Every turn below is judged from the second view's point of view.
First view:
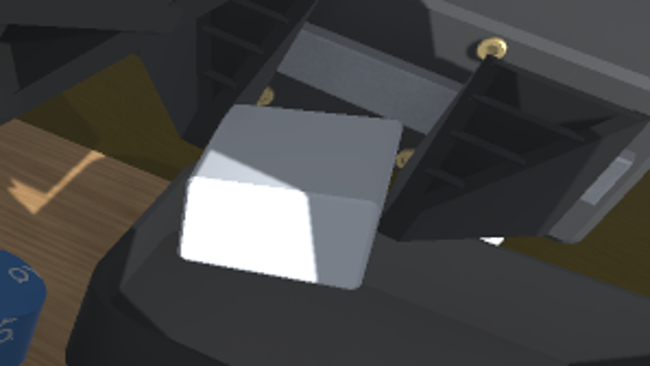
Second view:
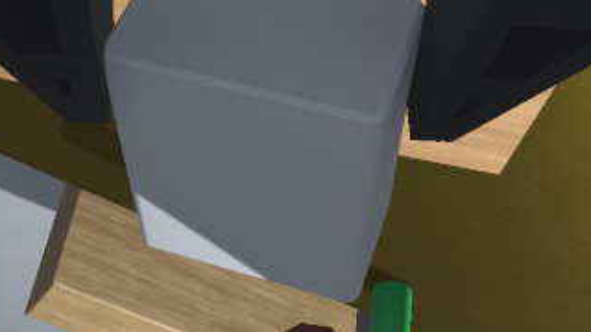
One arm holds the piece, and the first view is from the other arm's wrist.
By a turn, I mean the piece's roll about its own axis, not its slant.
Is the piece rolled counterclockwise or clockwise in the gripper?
clockwise

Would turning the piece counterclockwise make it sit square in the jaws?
yes
